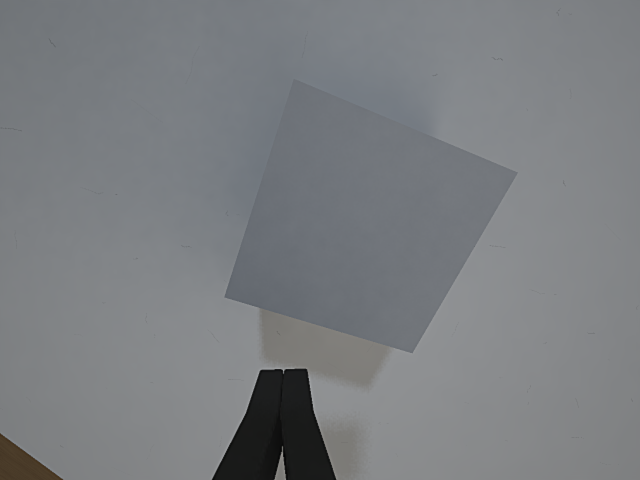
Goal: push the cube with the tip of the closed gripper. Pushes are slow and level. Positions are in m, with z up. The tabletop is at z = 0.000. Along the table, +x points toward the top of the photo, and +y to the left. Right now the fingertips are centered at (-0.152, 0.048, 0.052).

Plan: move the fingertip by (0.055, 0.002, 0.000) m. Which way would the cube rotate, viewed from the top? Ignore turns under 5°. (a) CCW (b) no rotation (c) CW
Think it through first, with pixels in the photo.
The push goes from (284, 390) to (272, 257).
In the photo, it goes mostly up.
The center of mass is at (349, 207). Projected to the push's height, it's at (357, 226).
The push's line passes left of the center of mass.
Pushing up, left of the center of mass, turns it clockwise.
Answer: c

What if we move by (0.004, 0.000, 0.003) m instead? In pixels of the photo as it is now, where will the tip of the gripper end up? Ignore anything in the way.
(282, 388)

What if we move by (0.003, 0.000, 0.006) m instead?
(283, 398)
